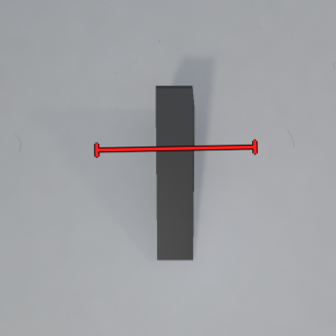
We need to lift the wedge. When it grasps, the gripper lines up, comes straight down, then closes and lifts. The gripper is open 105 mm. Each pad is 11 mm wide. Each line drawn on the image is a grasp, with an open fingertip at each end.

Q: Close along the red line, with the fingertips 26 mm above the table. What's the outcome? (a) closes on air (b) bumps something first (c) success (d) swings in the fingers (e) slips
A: c
